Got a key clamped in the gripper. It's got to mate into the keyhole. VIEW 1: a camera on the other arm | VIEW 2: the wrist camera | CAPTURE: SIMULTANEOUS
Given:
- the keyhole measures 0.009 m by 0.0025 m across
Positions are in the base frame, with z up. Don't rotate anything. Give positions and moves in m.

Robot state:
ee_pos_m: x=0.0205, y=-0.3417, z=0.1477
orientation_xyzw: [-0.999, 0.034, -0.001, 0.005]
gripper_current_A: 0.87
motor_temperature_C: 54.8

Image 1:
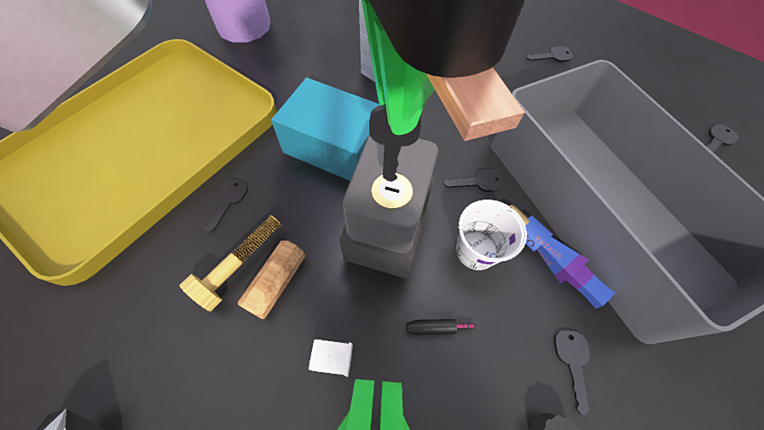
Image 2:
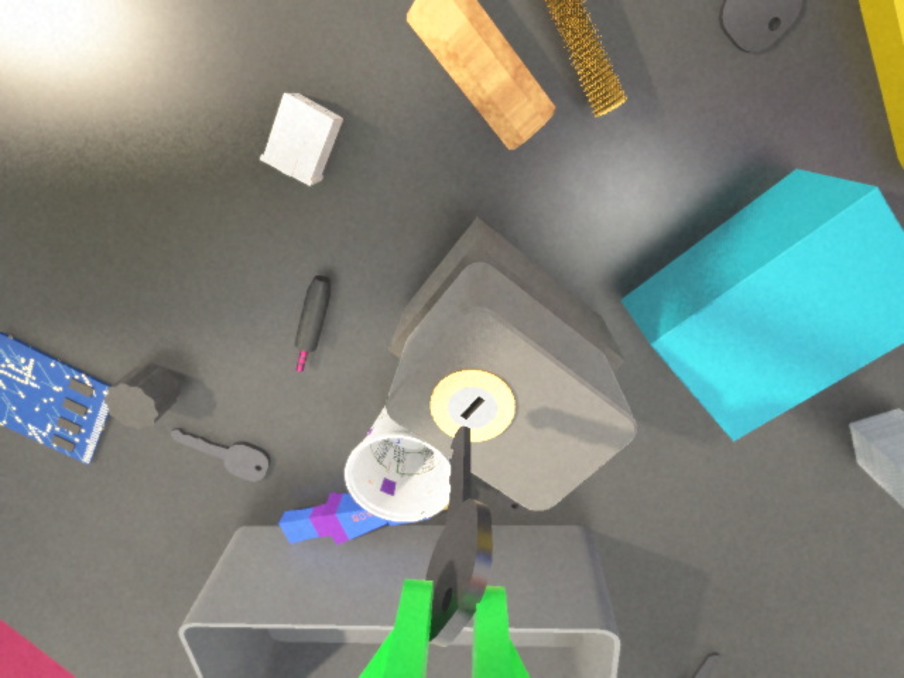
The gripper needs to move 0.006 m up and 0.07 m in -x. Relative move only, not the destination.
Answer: x=-0.0700, y=0.0000, z=0.0060

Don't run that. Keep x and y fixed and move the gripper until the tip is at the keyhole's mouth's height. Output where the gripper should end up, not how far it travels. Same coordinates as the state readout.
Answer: x=0.0205, y=-0.3417, z=0.1314
